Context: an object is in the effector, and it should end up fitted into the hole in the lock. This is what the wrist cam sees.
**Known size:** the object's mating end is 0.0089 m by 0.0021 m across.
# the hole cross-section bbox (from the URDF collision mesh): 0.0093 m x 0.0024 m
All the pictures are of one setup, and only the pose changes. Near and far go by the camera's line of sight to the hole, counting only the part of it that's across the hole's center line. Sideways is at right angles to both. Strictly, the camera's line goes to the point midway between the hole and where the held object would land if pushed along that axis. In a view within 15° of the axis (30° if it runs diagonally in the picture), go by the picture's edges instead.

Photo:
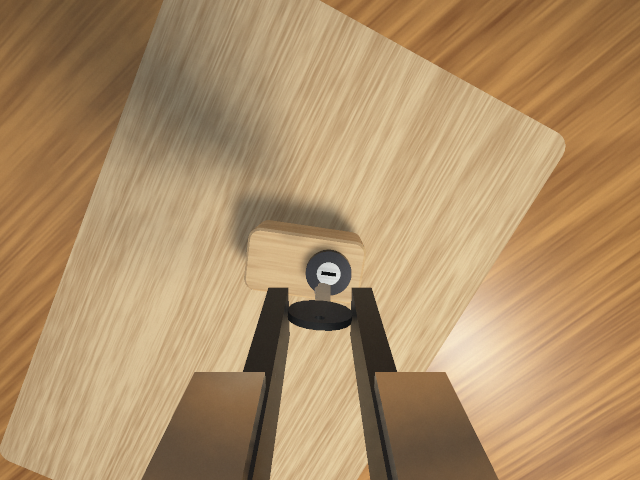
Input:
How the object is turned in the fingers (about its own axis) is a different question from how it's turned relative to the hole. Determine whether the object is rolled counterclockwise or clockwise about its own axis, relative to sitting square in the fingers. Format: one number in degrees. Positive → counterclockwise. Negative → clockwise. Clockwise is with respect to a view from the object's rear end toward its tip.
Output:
-4
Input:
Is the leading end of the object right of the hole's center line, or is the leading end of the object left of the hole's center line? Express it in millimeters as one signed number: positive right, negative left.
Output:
-4
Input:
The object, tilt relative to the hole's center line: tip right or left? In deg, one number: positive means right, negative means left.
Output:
0
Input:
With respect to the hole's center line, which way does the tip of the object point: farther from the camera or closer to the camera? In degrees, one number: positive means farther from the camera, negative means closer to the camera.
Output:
3
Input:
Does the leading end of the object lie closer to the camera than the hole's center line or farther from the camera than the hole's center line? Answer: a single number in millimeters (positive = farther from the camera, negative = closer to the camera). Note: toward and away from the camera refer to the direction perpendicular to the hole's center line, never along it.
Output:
-3
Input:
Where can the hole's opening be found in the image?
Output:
(328, 273)
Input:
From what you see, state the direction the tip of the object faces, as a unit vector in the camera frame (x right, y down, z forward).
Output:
[0.03, -0.15, 0.99]

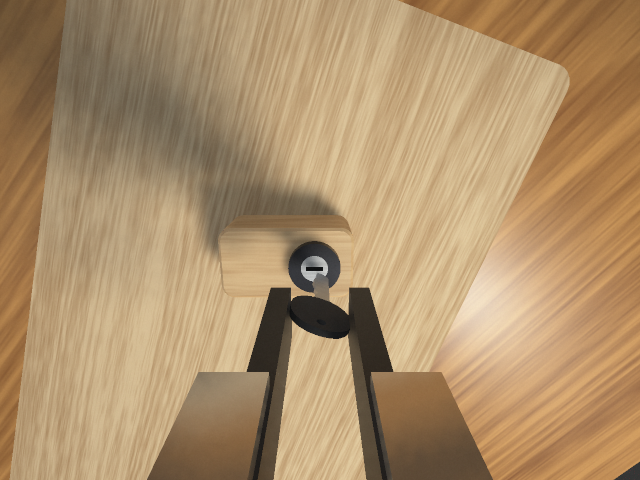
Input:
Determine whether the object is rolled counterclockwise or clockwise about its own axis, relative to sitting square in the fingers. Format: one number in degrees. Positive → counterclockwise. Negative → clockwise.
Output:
-19
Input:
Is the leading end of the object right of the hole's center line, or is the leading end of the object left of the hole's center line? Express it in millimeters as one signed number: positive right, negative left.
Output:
3
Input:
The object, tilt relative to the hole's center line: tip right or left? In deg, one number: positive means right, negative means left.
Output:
0
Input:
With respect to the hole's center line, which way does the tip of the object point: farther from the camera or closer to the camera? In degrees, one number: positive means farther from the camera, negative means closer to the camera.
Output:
0
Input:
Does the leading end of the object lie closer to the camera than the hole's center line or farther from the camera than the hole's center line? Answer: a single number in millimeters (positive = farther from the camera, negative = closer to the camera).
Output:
2
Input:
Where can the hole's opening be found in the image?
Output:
(314, 268)
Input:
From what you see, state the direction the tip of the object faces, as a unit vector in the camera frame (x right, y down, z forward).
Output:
[0.00, -0.28, 0.96]

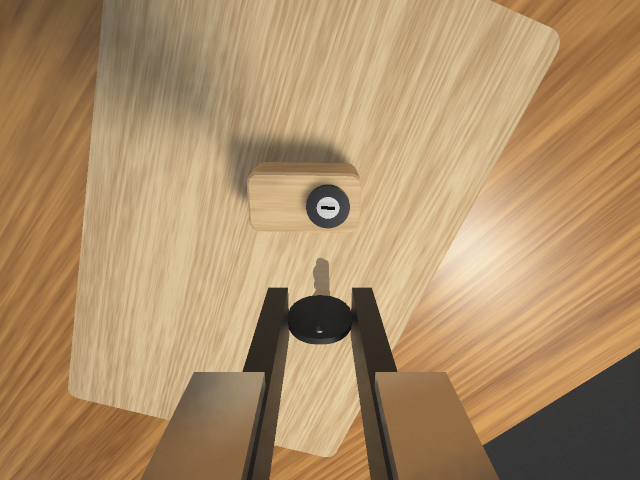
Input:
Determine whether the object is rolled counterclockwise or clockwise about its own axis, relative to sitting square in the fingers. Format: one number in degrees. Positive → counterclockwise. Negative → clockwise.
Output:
0
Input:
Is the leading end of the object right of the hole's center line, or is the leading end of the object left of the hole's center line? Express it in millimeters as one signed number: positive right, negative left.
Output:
-5
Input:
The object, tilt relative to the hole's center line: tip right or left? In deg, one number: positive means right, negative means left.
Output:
0
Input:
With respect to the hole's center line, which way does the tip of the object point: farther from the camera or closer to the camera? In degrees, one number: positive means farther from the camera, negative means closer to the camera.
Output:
-6
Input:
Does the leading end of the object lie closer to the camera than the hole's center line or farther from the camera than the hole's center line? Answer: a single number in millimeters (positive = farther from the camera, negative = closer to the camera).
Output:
11
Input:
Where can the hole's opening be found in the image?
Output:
(328, 207)
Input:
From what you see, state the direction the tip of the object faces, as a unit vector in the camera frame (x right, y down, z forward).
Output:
[0.00, -0.49, 0.87]

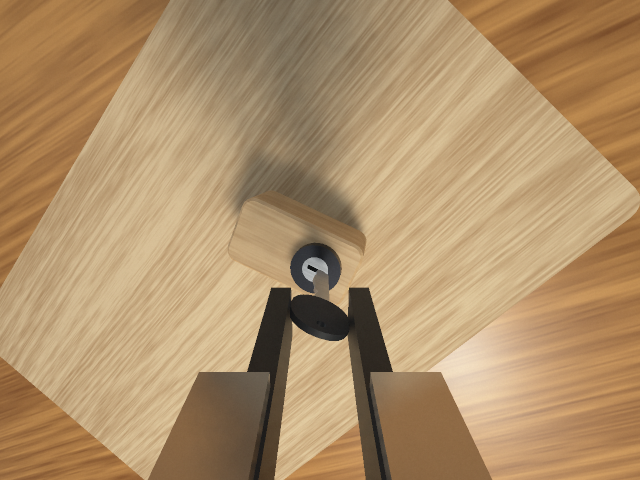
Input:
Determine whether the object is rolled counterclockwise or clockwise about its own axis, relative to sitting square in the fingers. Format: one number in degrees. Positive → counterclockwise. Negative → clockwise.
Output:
-22
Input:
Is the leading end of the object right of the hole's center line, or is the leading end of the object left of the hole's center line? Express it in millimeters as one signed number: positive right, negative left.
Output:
3
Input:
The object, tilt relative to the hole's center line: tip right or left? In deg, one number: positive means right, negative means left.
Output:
-11
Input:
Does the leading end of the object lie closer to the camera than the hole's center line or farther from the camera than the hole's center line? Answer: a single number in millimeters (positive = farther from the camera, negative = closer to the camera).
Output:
-3
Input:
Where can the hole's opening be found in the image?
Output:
(315, 269)
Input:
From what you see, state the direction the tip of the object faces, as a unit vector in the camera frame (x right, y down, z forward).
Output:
[0.00, -0.33, 0.95]

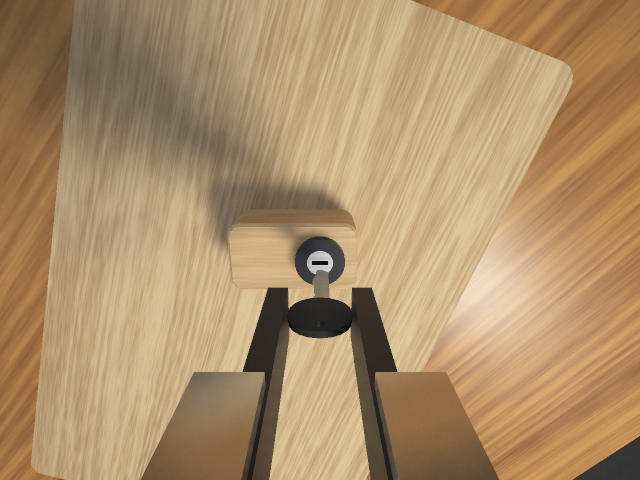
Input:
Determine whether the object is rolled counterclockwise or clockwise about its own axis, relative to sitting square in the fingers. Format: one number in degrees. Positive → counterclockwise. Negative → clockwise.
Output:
0
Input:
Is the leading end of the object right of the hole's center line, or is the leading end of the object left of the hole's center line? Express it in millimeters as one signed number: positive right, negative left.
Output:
0
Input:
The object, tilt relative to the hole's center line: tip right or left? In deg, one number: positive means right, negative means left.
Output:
0
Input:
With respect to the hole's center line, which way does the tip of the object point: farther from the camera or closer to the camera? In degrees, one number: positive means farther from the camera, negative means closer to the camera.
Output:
0
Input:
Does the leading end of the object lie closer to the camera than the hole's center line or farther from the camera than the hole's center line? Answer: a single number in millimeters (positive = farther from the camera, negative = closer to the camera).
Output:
0
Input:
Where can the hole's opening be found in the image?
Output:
(319, 263)
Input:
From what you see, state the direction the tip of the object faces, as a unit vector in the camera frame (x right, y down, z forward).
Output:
[0.00, -0.33, 0.95]

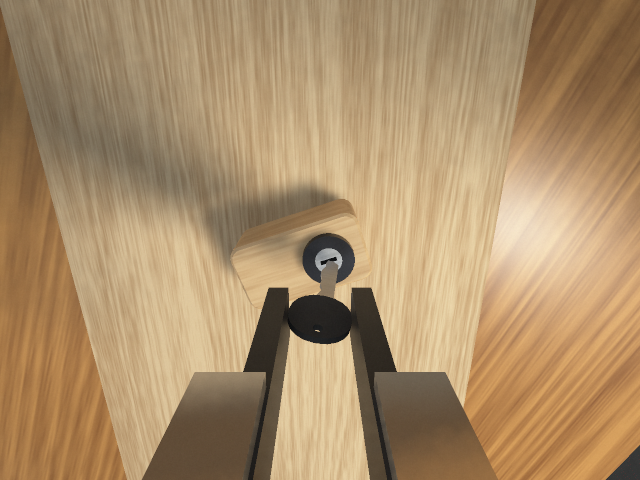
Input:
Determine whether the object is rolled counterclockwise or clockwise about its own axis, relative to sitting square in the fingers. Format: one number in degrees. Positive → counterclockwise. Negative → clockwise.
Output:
-8
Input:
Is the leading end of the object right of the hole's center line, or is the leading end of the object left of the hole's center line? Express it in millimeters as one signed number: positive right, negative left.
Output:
1
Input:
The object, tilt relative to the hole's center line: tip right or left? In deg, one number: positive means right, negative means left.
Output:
8
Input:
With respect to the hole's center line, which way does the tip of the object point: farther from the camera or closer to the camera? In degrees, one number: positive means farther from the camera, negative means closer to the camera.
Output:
-6
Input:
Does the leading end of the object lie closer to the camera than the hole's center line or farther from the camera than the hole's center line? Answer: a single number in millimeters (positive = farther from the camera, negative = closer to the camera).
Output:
-1
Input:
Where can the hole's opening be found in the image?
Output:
(328, 260)
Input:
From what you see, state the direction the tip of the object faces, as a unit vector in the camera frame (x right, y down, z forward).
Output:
[0.12, -0.45, 0.88]

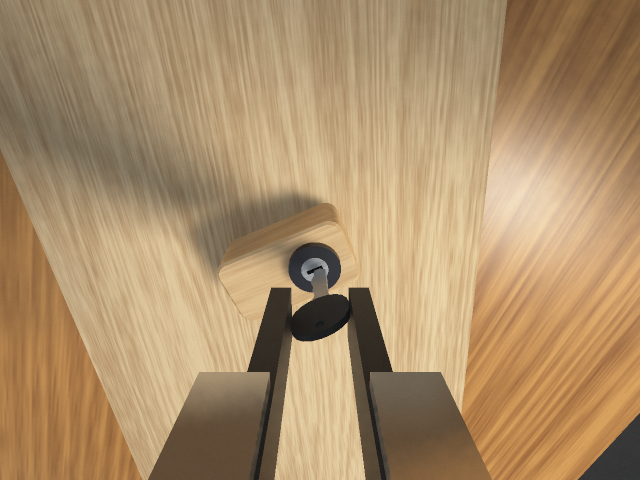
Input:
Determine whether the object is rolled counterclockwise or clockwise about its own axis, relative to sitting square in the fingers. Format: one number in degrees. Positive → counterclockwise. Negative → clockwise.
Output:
22
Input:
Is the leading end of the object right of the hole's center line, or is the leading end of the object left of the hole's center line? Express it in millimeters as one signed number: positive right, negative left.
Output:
2
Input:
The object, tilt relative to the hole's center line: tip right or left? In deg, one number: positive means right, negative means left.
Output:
0
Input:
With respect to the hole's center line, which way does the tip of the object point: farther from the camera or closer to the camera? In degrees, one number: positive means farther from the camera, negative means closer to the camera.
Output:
4
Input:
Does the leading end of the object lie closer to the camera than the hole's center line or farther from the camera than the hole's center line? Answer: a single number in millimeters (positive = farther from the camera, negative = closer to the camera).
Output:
-1
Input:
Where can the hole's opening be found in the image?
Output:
(314, 270)
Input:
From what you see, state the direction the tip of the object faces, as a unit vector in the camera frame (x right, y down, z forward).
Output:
[-0.03, -0.33, 0.94]

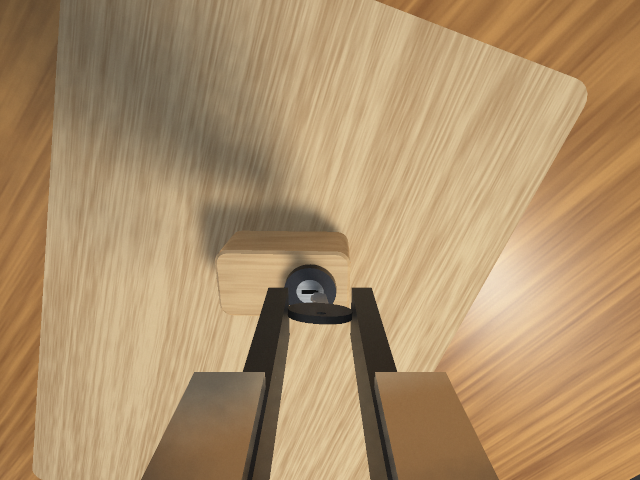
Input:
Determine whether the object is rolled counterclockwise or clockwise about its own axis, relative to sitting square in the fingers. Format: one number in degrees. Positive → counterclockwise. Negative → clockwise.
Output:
-3
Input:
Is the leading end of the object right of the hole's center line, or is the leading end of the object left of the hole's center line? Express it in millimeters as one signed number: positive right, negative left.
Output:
4
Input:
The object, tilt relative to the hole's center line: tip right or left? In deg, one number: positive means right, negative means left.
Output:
-2
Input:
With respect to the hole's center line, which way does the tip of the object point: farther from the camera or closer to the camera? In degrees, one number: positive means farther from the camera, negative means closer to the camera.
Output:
20
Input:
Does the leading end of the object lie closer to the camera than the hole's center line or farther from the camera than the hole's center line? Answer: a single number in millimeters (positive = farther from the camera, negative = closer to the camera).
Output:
0
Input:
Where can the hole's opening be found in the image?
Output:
(310, 292)
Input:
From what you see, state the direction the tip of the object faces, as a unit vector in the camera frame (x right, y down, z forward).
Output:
[-0.03, -0.01, 1.00]
